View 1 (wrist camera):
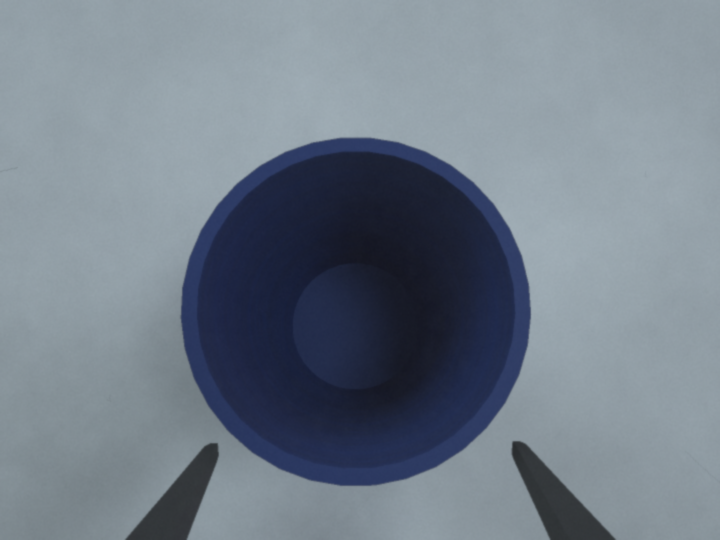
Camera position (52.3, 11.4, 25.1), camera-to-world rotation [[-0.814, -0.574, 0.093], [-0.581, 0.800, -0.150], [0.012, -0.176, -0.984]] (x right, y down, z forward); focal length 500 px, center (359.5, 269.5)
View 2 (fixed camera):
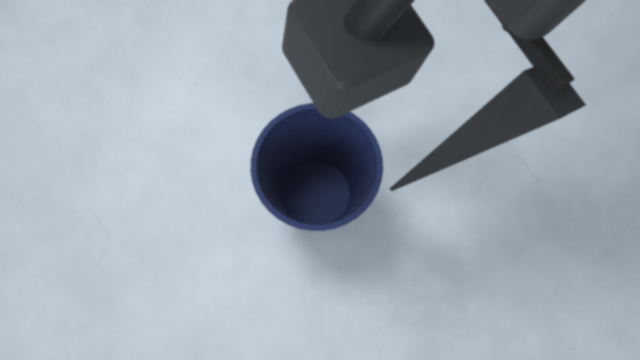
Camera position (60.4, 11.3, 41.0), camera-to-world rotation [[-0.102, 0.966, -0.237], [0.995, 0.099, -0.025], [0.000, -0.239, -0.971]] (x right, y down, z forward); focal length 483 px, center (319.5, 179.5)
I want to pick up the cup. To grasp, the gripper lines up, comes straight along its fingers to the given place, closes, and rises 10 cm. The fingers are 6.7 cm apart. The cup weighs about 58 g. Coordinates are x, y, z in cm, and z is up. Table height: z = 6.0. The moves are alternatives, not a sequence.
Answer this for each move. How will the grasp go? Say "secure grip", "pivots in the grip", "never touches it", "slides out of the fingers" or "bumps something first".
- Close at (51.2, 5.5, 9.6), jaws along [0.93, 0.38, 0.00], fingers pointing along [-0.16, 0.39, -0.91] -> never touches it
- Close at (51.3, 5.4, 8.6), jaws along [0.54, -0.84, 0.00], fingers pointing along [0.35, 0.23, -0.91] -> never touches it
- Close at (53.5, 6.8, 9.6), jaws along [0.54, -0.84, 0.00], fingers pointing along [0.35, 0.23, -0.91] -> bumps something first
